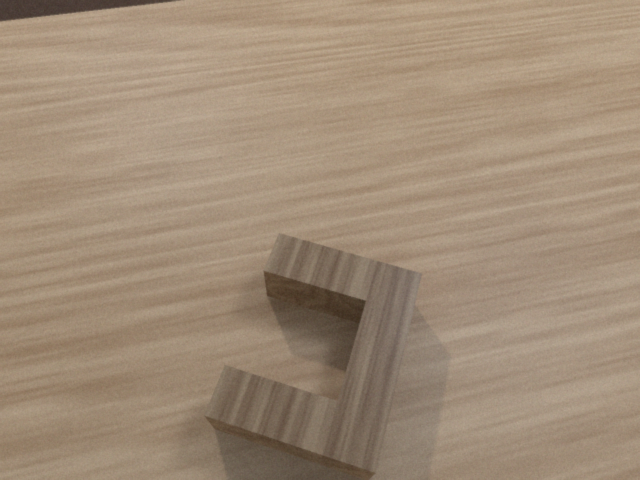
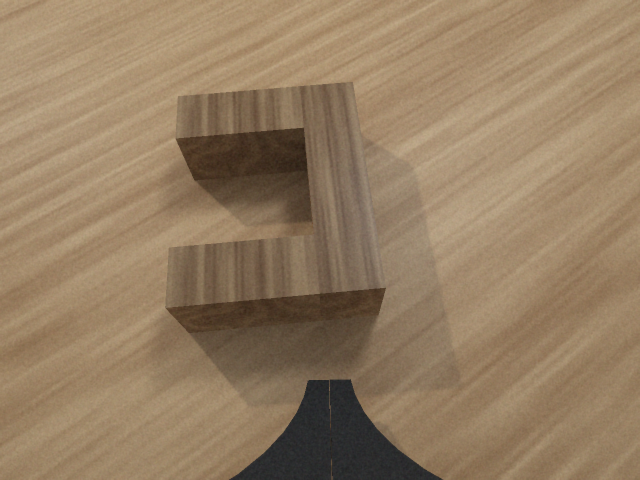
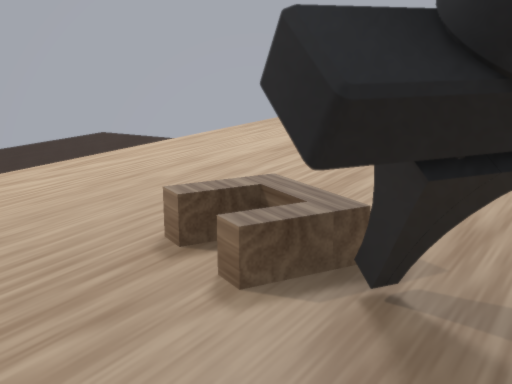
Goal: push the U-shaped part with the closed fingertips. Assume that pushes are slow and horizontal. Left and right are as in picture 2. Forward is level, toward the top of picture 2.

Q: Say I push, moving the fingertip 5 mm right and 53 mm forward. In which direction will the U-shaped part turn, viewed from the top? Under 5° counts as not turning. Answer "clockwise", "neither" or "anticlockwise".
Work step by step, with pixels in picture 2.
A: The push goes from (329, 400) to (341, 255).
In picture 2, it goes mostly up.
The center of mass is at (290, 200). Projected to the push's height, it's at (291, 208).
The push's line passes right of the center of mass.
Pushing up, right of the center of mass, turns it counterclockwise.
Answer: anticlockwise
